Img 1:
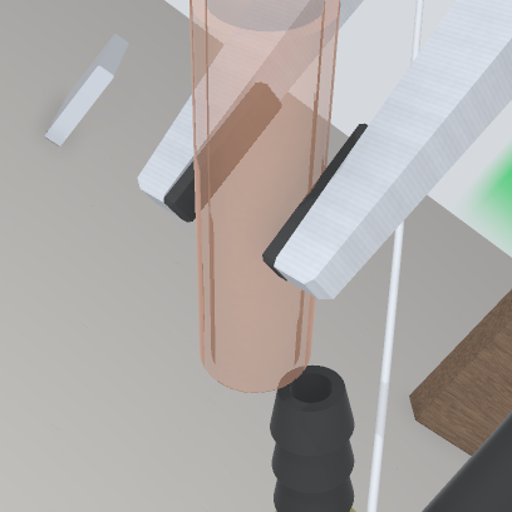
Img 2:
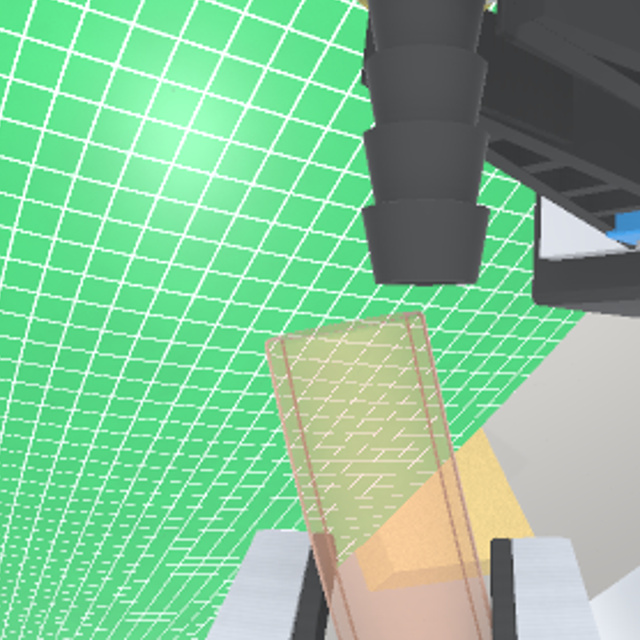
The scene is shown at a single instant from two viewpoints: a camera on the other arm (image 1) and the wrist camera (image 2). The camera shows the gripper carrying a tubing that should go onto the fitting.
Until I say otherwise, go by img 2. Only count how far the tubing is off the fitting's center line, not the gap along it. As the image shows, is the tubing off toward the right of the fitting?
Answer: No
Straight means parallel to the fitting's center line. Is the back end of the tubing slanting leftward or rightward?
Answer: It slants rightward.
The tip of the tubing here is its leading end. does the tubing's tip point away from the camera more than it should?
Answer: no
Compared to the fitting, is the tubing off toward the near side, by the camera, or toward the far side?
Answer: Toward the far side, 3.6 mm.
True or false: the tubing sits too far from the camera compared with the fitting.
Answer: True
